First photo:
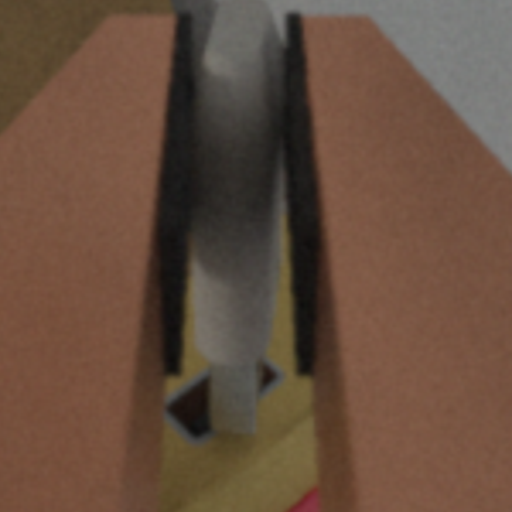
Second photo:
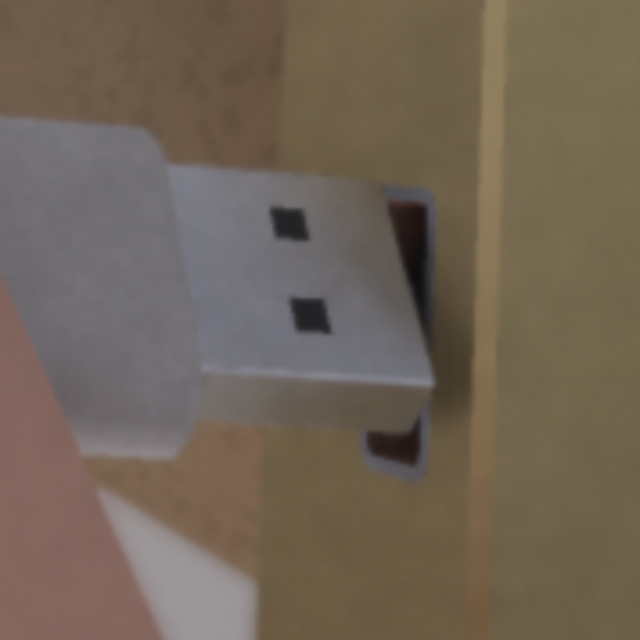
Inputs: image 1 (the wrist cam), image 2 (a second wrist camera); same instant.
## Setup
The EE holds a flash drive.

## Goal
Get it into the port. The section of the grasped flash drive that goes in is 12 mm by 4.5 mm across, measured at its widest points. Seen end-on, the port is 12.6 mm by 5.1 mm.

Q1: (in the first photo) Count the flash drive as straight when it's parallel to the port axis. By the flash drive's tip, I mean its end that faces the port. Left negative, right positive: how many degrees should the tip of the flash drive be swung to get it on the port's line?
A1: -9°

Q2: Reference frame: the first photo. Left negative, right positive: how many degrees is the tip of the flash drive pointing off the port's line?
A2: 9°

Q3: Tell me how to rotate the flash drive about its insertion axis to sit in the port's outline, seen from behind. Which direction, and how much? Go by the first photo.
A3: Clockwise, 38 degrees

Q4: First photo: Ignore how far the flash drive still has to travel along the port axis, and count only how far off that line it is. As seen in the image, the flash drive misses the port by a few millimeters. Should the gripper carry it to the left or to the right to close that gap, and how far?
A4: To the left, 1.6 mm

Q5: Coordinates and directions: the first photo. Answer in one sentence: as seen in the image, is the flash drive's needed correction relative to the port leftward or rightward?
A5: Its needed correction is leftward.

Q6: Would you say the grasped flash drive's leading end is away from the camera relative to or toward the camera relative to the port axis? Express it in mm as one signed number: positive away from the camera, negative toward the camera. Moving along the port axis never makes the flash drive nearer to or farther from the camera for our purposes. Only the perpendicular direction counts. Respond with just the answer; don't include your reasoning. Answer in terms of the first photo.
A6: 0.4

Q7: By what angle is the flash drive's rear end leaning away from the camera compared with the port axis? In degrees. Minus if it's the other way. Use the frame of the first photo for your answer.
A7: 3

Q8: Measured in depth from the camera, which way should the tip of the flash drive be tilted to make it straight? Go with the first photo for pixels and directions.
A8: Away from the camera

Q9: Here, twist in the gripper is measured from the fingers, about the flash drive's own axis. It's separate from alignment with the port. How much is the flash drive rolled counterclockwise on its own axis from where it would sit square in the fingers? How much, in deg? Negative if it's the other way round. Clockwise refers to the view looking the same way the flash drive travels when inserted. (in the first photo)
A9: -7
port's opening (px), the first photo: [222, 392]
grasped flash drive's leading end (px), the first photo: [239, 387]
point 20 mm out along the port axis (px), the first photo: [251, 261]
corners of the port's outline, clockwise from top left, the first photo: [162, 408], [247, 346], [280, 376], [195, 441]
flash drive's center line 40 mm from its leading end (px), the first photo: [239, 70]
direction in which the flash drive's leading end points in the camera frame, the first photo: [0.00, 0.87, 0.50]
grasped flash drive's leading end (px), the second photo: [397, 303]
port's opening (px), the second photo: [398, 329]
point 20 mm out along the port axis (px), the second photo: [32, 288]
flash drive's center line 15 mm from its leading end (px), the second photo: [106, 283]
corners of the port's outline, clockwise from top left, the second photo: [377, 198], [429, 202], [420, 468], [367, 454]
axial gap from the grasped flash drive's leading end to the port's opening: 0.8 mm
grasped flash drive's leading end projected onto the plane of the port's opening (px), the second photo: [410, 304]
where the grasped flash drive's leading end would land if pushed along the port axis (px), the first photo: [238, 392]
